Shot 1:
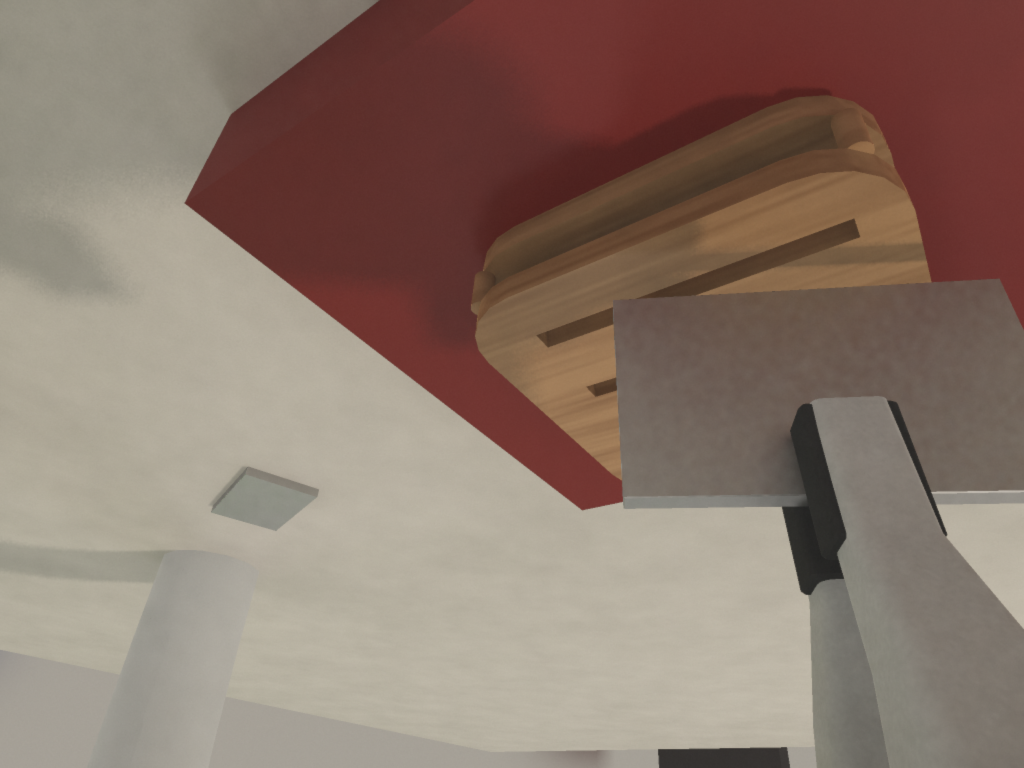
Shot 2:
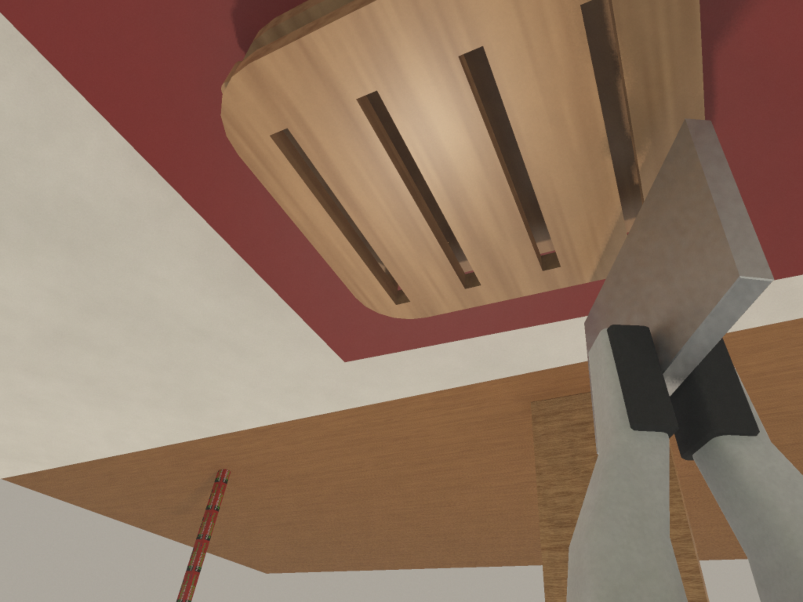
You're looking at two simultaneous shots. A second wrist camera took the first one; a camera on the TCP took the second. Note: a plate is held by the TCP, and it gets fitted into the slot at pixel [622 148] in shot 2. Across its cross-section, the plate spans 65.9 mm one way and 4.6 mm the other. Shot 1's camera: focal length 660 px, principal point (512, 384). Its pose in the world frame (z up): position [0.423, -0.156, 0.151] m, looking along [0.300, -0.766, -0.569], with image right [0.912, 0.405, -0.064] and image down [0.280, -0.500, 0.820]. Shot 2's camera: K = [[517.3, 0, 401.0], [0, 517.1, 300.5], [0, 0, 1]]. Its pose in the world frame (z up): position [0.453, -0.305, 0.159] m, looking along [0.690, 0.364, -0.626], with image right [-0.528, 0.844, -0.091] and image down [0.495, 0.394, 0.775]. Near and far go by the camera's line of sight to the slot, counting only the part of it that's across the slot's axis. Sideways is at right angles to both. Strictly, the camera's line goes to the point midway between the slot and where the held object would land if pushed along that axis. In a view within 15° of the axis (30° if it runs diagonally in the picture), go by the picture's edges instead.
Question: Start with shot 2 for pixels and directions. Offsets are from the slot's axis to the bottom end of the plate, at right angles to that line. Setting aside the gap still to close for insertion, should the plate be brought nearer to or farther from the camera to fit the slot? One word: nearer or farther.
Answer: nearer
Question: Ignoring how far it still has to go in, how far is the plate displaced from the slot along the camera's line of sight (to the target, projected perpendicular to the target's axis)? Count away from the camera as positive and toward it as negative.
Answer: +20.3 mm
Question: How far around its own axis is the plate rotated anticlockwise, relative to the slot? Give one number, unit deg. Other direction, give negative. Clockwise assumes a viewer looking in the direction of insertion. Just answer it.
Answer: -26
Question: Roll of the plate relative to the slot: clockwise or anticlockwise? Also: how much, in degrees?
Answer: 26° clockwise
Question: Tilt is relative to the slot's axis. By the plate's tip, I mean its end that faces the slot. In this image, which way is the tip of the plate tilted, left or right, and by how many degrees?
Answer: Right, 3 degrees
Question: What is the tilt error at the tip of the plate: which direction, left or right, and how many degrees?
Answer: Right, 3°
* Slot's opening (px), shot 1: (680, 291)
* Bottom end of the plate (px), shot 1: (795, 297)
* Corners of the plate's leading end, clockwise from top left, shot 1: (612, 299), (999, 277), (986, 295), (612, 315)
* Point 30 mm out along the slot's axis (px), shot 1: (694, 416)
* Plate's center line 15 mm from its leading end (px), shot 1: (812, 365)
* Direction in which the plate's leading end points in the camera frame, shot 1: [0.04, -0.84, 0.54]
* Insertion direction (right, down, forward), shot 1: [0.06, -0.82, 0.57]
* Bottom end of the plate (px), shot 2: (633, 242)
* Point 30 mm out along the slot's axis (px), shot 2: (651, 244)
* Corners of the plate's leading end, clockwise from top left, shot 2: (684, 117), (710, 119), (600, 324), (584, 322)
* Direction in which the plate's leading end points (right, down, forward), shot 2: [0.14, -0.78, 0.61]
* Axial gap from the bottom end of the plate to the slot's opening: 9.5 mm
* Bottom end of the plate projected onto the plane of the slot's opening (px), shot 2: (626, 216)
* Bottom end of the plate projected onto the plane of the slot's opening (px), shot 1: (786, 260)
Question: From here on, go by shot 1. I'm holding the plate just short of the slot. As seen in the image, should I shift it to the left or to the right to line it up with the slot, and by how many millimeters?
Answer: To the left, 20.4 mm
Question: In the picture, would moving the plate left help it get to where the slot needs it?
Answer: Yes
